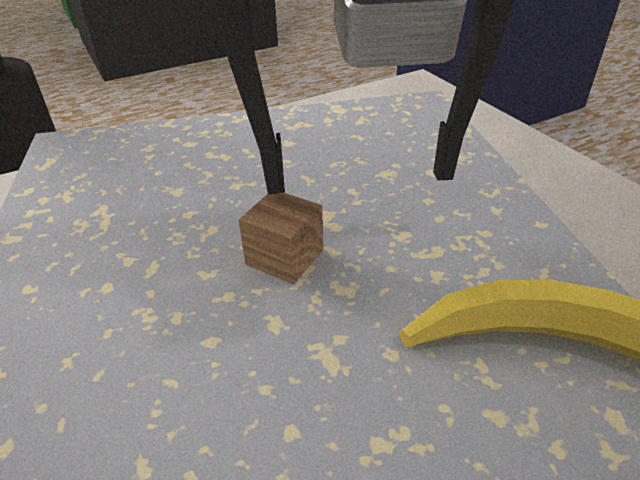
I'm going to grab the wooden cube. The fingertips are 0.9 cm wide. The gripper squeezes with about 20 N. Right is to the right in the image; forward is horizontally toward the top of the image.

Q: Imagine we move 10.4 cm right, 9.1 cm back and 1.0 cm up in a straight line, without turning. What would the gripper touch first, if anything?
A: Nothing
